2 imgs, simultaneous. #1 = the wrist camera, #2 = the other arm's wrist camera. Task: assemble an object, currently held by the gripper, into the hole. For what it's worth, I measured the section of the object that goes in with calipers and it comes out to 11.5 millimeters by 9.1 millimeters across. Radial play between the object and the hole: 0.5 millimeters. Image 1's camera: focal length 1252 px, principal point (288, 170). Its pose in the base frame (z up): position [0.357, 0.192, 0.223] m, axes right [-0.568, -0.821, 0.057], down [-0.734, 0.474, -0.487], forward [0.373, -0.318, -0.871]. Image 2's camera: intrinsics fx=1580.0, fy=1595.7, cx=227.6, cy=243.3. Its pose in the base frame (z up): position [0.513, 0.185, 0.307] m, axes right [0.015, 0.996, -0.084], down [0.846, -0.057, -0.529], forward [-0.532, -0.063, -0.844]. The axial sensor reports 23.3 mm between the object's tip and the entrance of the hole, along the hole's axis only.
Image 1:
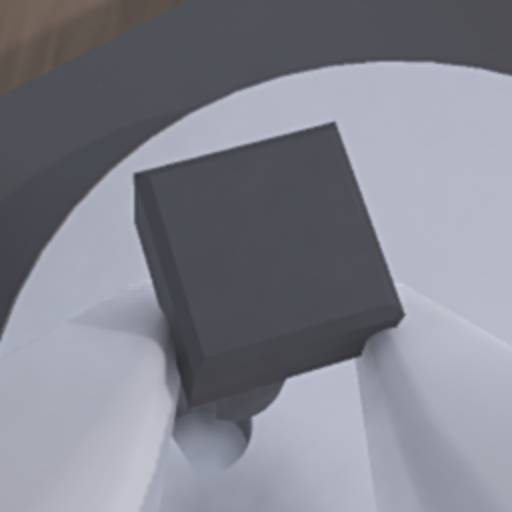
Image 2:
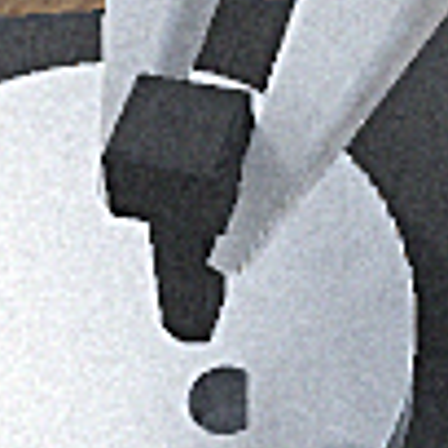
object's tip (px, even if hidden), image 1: (231, 366)
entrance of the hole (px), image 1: (201, 425)
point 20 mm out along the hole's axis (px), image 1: (200, 367)
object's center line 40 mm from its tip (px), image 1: (266, 249)
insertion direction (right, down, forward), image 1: [-0.06, 0.49, 0.87]
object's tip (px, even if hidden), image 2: (198, 315)
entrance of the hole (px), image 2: (225, 400)
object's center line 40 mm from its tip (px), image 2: (178, 131)
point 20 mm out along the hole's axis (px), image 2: (214, 341)
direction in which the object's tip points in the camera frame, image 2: [0.05, 0.64, 0.76]
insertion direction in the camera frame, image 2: [0.08, 0.53, 0.84]
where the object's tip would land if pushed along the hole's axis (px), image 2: (212, 385)
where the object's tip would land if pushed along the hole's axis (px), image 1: (228, 434)

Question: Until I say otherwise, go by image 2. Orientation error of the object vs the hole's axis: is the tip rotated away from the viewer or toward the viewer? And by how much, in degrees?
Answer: toward, 8 degrees

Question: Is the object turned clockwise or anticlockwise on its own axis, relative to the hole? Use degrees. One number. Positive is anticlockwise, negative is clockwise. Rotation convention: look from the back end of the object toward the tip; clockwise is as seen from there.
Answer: -16

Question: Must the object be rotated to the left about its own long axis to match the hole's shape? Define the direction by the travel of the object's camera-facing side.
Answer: no

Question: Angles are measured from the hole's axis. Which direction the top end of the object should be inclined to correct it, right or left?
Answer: It should be inclined to the left.

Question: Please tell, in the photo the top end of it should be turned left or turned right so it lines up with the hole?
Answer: left

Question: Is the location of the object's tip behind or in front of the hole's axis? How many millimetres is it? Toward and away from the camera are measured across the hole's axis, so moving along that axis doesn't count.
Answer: behind, 3.0 mm

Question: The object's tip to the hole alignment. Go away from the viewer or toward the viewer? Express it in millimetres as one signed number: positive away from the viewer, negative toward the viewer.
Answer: -3.0
